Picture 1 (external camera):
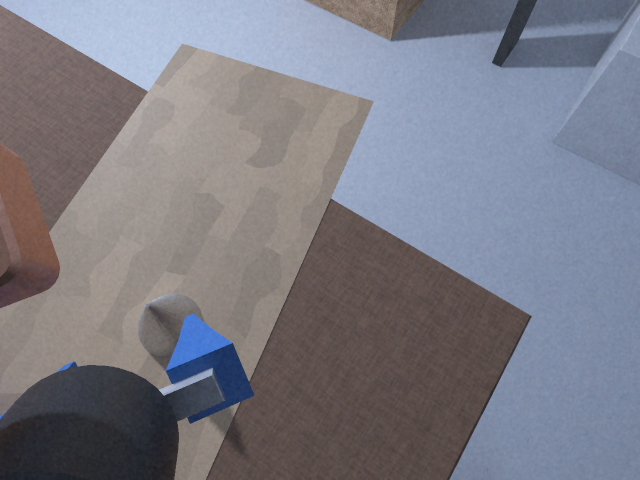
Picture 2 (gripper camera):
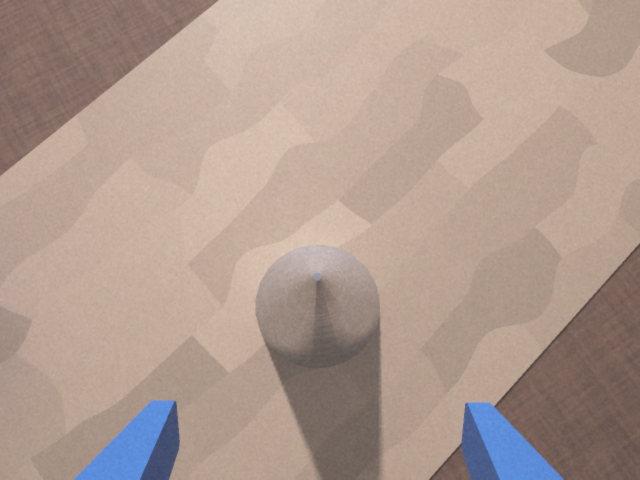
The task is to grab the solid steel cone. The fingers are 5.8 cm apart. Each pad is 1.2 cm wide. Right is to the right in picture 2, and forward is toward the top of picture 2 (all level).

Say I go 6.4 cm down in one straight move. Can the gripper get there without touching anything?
Yes
